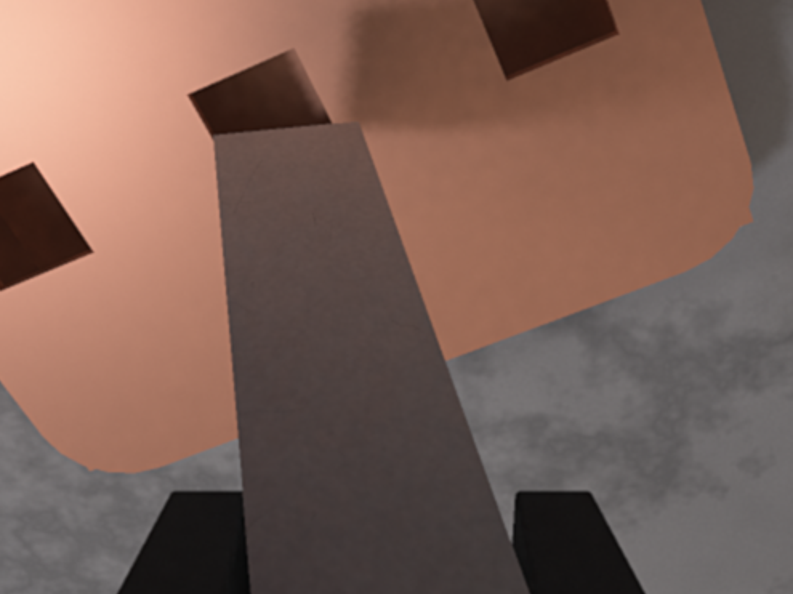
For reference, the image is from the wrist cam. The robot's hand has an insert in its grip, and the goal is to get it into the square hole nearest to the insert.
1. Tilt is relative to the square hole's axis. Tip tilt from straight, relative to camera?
7° toward the camera.

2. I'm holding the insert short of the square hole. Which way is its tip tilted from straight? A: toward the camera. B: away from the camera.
A

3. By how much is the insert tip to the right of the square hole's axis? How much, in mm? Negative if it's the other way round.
5

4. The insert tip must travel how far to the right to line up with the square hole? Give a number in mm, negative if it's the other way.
-5

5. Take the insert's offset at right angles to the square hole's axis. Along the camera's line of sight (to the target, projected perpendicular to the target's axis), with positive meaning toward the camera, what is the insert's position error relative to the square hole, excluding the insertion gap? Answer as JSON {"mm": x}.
{"mm": 3}

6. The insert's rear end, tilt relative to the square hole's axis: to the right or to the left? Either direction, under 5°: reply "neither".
Right

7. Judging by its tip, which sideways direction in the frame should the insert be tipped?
Right

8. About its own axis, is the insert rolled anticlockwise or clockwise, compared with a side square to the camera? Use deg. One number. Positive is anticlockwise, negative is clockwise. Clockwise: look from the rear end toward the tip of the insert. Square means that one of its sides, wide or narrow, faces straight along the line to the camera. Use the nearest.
-7

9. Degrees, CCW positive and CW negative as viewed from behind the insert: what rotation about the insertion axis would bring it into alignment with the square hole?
24°

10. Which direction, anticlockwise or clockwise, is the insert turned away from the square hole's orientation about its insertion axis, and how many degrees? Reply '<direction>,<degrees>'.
clockwise,24

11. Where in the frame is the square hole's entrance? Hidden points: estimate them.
(267, 121)

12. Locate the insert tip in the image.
(289, 187)

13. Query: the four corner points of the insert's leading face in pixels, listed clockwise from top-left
(212, 135), (358, 121), (357, 233), (224, 249)

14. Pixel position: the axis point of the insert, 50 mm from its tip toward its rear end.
(358, 521)

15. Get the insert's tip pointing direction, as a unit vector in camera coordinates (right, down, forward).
[-0.21, -0.51, 0.84]

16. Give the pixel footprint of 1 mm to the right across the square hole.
6.0

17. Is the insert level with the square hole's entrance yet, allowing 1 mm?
No

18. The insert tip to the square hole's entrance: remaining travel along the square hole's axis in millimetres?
26 mm

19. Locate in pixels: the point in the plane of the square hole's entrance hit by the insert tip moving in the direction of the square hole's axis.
(302, 114)

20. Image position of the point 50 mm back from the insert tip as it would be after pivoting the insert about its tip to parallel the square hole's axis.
(241, 465)

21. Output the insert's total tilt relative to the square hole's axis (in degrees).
14°
